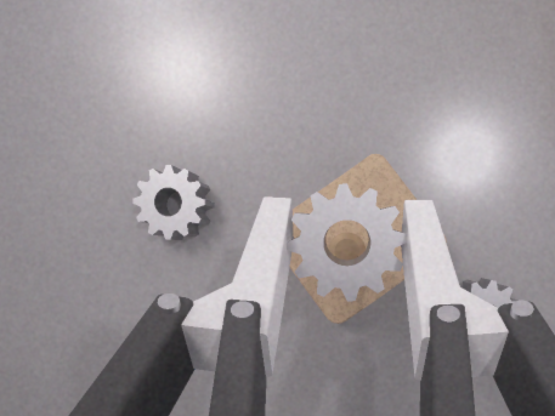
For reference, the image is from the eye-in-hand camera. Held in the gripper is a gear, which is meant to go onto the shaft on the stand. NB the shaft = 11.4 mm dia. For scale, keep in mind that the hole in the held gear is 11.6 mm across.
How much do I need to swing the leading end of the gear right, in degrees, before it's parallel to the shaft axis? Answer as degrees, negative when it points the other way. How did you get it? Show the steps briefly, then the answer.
Leading end at (347, 239)
10 mm back along its center line: (347, 241)
If it were straight, that would be at (347, 239)
The difference has a component of 0.1 px left
At about 3.93 px/mm, that's 0.1 / 3.93 = 0.0 mm
Its back end leans asin(0.0 / 10) = 0° that way
=> 0

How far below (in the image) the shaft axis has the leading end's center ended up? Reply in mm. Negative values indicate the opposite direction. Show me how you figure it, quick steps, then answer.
Leading end at (347, 239), shaft at (347, 250)
Gap along the axis ≈ 13.9 mm
Pushed straight on, it lands at (347, 239)
Its miss has a component of 11.2 px up in the image
Scale that way ≈ 3.25 px/mm
Offset = 11.2 / 3.25 = 3.4 mm
=> -3.4

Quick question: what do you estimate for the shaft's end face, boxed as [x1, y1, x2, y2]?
[334, 238, 359, 262]

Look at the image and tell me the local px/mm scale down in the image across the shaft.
3.2

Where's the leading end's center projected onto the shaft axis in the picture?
(347, 251)
